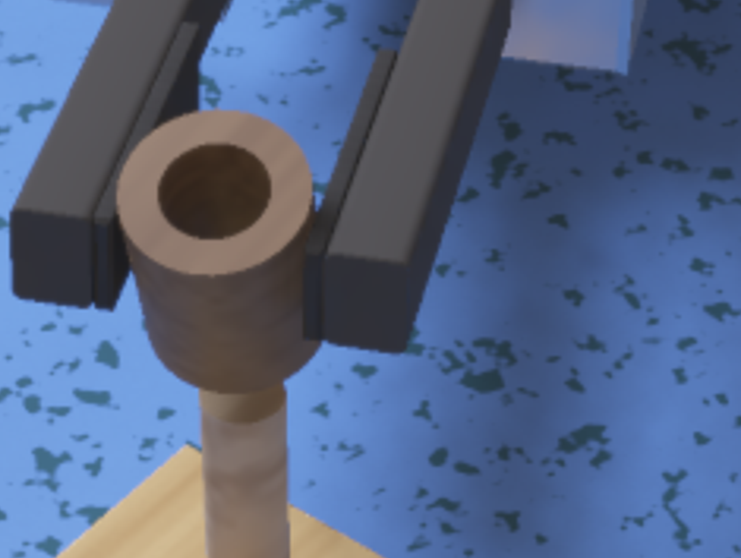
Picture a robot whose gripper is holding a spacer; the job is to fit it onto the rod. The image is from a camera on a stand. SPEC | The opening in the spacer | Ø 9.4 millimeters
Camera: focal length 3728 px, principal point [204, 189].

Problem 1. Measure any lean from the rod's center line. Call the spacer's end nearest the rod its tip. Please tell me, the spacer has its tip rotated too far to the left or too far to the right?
Too far to the right.

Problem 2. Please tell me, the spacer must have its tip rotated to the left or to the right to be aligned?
To the left.

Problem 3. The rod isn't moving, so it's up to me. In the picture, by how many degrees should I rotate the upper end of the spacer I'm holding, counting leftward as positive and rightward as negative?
-4.7°

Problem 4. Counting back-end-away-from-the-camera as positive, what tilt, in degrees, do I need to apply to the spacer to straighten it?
15.9 degrees

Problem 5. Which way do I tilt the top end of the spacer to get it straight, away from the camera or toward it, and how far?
Away from the camera, 15.9 degrees

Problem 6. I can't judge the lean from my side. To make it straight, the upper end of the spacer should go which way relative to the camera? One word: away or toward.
away

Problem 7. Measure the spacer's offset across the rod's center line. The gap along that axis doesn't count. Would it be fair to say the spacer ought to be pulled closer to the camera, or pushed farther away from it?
pushed

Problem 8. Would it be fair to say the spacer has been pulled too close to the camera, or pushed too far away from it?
pulled
